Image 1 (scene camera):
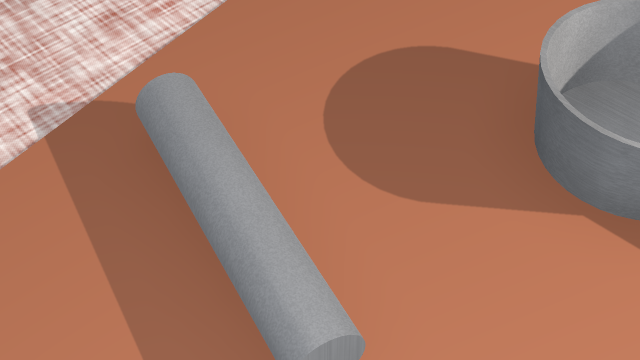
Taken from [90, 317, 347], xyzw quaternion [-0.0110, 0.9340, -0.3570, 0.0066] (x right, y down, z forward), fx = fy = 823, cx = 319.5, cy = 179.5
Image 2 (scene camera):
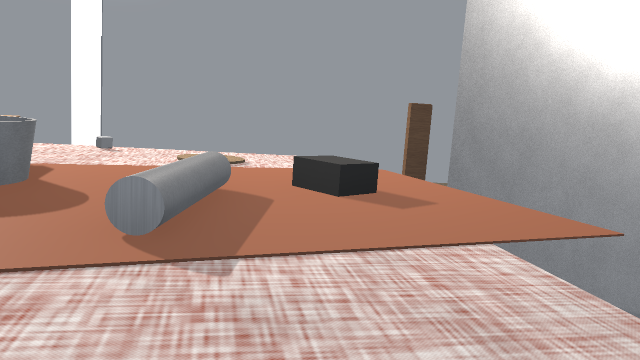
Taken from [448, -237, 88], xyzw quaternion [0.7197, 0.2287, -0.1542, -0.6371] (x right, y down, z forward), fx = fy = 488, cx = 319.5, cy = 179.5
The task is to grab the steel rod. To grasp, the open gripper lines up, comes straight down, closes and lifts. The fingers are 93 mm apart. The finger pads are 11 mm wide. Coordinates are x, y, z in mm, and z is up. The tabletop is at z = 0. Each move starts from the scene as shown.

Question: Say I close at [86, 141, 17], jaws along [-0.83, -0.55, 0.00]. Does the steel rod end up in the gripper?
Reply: No.

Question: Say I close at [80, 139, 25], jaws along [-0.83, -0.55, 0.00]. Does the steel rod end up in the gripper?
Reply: No.
